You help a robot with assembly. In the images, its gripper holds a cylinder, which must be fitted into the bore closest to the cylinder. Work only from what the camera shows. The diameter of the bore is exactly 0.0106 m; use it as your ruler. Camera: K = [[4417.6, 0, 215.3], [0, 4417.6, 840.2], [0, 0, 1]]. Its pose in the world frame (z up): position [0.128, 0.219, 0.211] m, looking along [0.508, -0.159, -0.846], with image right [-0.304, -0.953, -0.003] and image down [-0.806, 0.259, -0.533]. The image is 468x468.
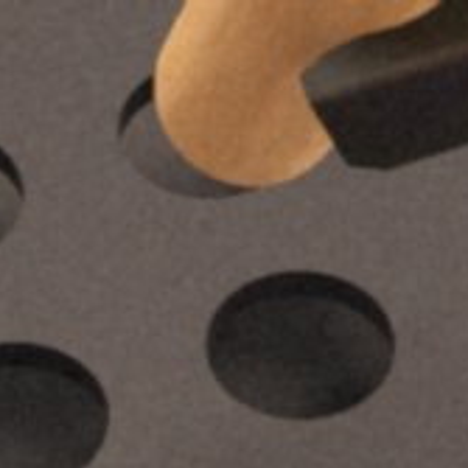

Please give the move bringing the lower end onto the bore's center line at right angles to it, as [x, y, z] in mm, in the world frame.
[-2.0, -2.2, 0.0]

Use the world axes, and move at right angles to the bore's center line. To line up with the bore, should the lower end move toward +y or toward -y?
-y

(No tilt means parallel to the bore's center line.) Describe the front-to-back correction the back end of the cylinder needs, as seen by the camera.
Leaning away from the camera

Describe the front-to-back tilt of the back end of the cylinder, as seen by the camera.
Leaning toward the camera

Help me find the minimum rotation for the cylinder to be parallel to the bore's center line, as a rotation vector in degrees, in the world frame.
[2, 31, 0]

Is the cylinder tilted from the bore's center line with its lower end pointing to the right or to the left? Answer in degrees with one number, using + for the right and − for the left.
-8

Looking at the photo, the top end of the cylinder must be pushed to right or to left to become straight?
left

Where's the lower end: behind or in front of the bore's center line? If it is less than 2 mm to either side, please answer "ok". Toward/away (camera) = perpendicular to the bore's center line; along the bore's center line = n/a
ok

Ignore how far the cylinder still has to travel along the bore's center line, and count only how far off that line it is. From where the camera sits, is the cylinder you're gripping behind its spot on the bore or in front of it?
Behind
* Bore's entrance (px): [300, 344]
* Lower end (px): [252, 88]
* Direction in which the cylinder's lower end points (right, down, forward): [-0.12, 0.04, 0.99]
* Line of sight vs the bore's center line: 39°

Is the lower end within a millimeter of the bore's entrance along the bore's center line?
No
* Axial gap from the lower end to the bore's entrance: 19.6 mm
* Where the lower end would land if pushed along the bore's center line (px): [250, 327]
